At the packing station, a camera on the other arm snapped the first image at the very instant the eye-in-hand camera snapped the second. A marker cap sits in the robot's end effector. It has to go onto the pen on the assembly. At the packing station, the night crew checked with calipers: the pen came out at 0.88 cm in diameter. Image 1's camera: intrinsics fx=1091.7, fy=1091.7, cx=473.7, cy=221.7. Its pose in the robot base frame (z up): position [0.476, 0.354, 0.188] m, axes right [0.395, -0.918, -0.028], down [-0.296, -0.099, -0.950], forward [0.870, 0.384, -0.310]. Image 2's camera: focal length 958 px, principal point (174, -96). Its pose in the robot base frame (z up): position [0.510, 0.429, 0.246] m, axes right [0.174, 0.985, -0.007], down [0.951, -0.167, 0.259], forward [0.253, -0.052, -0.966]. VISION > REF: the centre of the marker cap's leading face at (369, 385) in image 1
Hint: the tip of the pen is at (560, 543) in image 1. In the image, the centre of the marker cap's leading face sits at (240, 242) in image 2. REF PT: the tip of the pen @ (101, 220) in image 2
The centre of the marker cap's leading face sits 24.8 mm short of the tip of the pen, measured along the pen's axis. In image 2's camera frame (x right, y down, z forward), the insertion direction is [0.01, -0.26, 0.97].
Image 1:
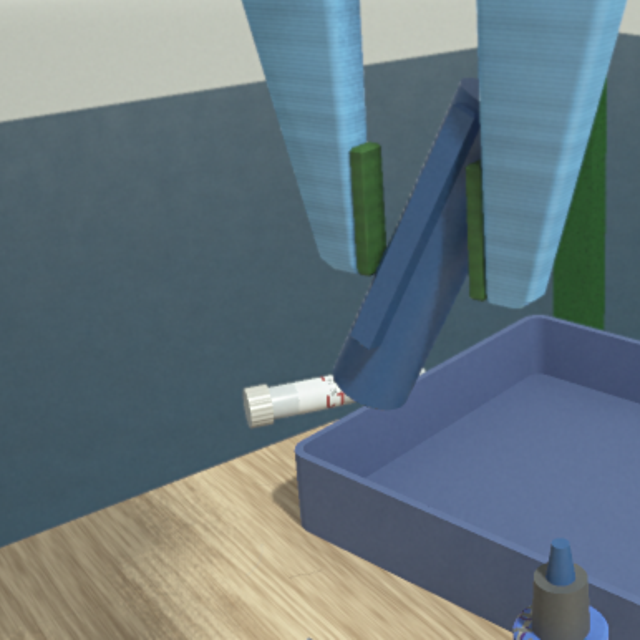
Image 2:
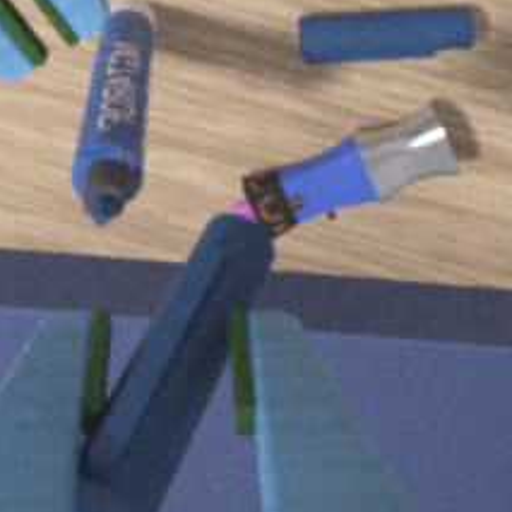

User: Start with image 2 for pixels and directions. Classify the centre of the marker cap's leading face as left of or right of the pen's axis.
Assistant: Right
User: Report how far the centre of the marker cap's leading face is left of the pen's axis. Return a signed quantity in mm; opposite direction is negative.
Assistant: -23
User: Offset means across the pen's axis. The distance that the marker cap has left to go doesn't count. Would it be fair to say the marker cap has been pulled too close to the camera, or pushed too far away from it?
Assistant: pulled
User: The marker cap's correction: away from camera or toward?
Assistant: Away from the camera.
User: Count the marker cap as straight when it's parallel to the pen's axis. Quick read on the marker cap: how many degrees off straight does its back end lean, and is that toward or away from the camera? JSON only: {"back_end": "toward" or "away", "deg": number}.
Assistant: {"back_end": "away", "deg": 11}
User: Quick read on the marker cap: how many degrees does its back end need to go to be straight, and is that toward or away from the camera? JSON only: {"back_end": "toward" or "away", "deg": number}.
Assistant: {"back_end": "toward", "deg": 11}
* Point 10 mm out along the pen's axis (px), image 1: (560, 482)
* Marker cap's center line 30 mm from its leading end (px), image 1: (453, 202)
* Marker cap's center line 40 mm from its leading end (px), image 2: (119, 476)
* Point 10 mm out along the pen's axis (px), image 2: (96, 254)
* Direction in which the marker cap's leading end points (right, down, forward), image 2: [0.41, -0.39, 0.83]
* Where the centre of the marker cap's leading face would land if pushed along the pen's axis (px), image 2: (231, 157)
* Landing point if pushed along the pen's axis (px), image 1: (379, 538)
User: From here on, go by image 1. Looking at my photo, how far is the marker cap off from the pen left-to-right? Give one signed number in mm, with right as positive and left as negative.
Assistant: -26 mm
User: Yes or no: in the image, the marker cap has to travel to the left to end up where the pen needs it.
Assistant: No
